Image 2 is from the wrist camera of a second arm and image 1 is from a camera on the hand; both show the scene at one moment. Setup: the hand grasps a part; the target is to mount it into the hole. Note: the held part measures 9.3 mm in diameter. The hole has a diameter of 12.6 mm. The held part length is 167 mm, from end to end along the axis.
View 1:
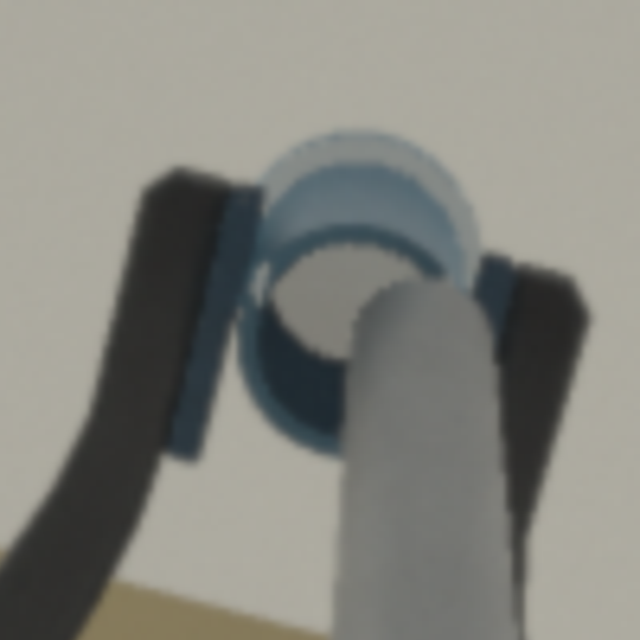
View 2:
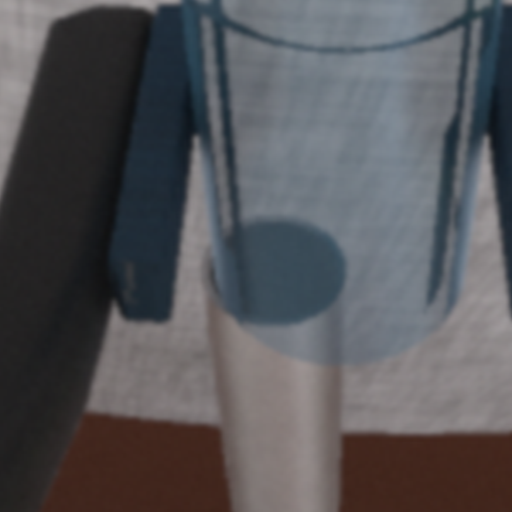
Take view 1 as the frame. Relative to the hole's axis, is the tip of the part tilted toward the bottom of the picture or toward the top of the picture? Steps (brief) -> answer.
Tip at (420, 349)
50 mm back along its center line: (423, 547)
If it were straight, that would be at (425, 509)
The difference has a component of 38.0 px toward the bottom of the picture
At about 18.62 px/mm, that's 38.0 / 18.62 = 2.0 mm
Its tail end leans asin(2.0 / 50) = 2° that way, so its tip points toward the top of the picture
Answer: Up

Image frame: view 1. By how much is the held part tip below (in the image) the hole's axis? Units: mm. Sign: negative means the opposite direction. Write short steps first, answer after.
Tip at (420, 349), hole at (353, 343)
Gap along the axis ≈ 3.1 mm
Pushed straight in, it lands at (420, 341)
Its miss has a component of 1.1 px toward the top of the picture
Scale that way ≈ 15.53 px/mm
Offset = 1.1 / 15.53 = 0.1 mm
Answer: -0.1
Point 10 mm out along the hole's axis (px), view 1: (351, 370)
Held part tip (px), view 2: (273, 269)
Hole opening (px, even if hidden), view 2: (340, 263)
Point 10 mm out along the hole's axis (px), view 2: (339, 331)
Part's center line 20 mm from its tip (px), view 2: (279, 397)
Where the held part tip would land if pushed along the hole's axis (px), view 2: (271, 246)
